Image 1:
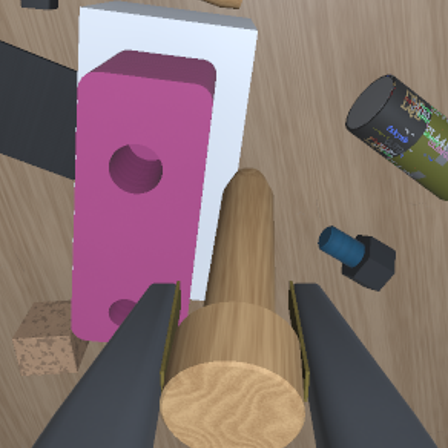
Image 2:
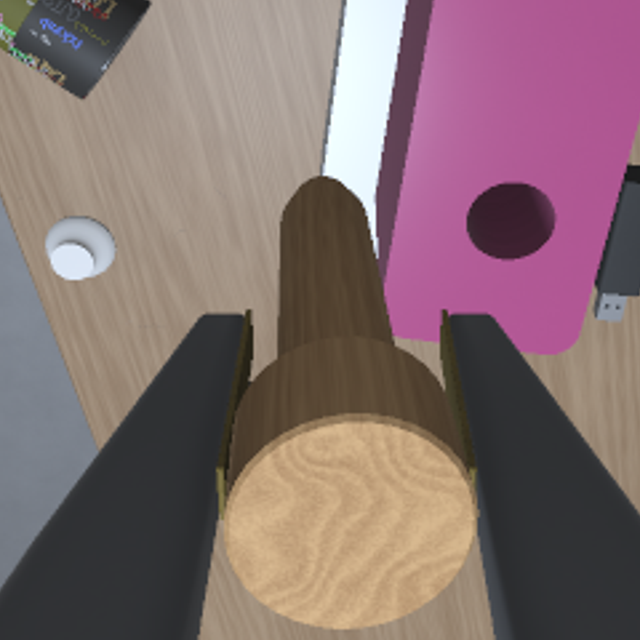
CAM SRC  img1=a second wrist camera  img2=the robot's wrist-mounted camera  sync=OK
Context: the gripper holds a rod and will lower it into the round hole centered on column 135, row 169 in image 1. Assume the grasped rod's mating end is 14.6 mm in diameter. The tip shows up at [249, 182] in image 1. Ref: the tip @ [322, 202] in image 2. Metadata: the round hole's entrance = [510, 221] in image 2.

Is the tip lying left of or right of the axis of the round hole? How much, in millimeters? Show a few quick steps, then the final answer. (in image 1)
Tip at [249, 182], round hole at [135, 169]
Gap along the axis ≈ 0.9 mm
Pushed straight in, it lands at [248, 181]
Its miss has a component of 113.5 px right
Scale that way ≈ 3.36 px/mm
Offset = 113.5 / 3.36 = 33.8 mm
Final answer: 33.8 mm right
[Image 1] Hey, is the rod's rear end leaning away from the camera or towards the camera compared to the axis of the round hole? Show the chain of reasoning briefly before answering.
If it were straight, the rod would be seen about 24° from end-on
It's seen about 31° from end-on
Its rear end leans 31 - 24 = 7° away from the camera, so its tip points towards the camera
Final answer: Away
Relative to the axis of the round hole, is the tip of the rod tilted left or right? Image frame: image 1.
Right
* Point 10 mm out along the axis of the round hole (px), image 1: [128, 183]
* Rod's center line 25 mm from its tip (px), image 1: [245, 233]
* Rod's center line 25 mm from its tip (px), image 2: [328, 272]
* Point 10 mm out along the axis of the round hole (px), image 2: [521, 253]
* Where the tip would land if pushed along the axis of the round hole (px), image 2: [322, 200]
